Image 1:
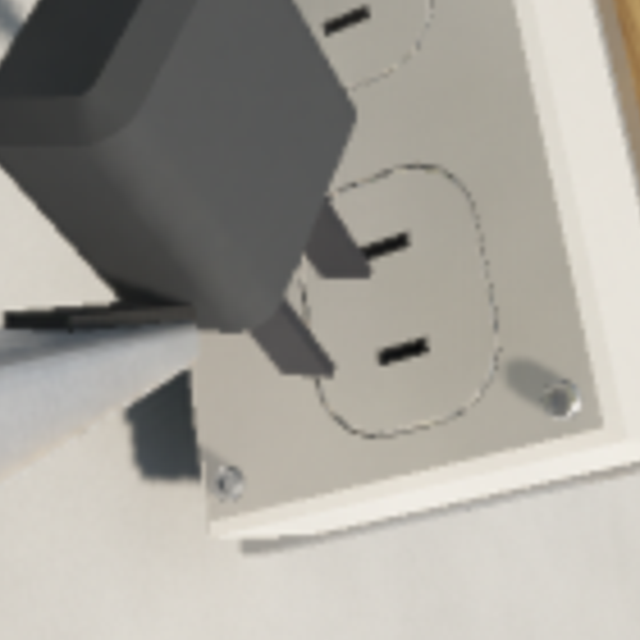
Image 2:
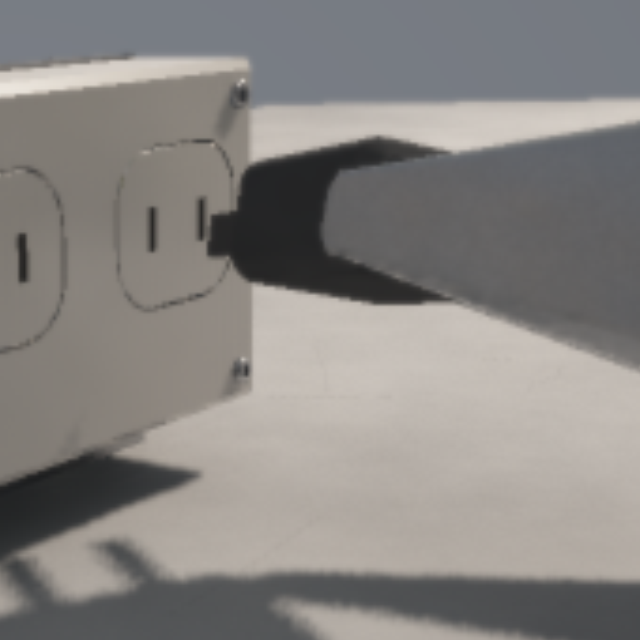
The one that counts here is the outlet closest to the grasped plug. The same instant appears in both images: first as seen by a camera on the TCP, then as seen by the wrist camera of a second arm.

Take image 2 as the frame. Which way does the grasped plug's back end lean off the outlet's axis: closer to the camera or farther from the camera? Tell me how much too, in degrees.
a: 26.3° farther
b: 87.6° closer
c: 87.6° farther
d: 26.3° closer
d

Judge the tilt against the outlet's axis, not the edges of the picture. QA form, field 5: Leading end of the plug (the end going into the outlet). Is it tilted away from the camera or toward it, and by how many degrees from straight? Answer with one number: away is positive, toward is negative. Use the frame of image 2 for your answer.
26.3°

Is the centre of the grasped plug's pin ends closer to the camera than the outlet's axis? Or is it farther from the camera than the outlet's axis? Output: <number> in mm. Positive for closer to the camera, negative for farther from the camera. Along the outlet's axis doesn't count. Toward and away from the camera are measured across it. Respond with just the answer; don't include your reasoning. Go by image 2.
-3.8

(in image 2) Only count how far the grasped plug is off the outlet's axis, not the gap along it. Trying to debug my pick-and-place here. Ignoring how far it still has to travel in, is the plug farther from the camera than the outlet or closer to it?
Farther

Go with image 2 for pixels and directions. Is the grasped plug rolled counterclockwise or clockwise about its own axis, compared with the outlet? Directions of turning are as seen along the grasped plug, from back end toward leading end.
Clockwise

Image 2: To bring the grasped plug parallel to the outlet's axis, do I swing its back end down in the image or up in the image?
Down

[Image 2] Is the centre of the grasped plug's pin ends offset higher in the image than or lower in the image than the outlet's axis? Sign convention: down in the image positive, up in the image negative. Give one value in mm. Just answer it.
2.1

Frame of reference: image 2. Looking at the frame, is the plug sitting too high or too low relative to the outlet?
Too low
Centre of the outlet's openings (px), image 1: (393, 298)
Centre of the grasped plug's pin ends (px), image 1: (329, 322)
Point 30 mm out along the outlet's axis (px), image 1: (240, 258)
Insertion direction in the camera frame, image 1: [0.49, 0.18, 0.85]
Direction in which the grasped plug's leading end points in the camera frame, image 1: [0.35, 0.61, 0.71]
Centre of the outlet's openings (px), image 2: (177, 223)
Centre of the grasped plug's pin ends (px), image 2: (248, 243)
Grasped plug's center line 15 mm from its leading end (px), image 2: (302, 236)
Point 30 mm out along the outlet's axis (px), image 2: (350, 236)
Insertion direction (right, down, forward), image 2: [-0.74, -0.13, 0.66]
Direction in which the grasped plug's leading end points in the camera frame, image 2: [-0.37, -0.02, 0.93]
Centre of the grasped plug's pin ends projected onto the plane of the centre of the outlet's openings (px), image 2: (191, 238)
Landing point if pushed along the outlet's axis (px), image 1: (377, 333)

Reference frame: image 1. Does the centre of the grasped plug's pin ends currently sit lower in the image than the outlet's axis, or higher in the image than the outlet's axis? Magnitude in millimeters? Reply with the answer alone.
Lower, 4.3 mm

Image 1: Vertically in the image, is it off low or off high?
Low
